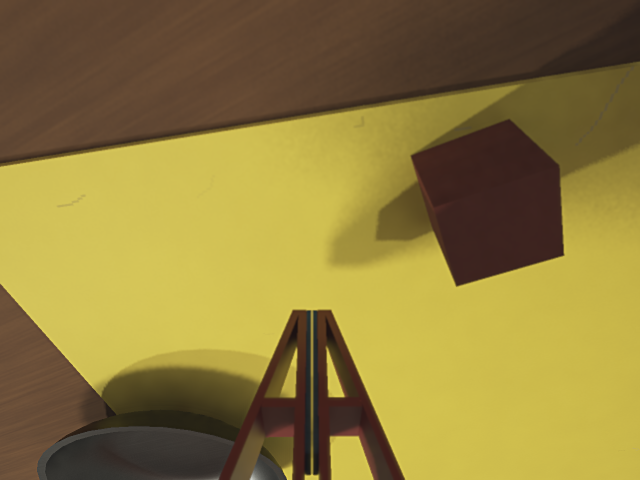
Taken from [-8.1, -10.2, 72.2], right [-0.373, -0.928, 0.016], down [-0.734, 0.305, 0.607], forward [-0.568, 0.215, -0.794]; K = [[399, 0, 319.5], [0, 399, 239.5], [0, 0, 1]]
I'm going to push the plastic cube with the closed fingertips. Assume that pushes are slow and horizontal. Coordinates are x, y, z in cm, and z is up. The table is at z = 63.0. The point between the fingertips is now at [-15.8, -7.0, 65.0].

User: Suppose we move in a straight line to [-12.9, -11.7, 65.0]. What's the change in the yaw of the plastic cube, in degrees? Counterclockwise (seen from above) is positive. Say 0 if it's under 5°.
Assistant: -45

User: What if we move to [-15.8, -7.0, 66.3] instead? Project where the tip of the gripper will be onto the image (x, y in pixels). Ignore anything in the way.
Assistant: [311, 361]

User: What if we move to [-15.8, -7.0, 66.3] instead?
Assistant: [311, 362]

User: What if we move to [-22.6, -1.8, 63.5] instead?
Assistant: [262, 426]

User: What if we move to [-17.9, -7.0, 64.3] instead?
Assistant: [337, 344]
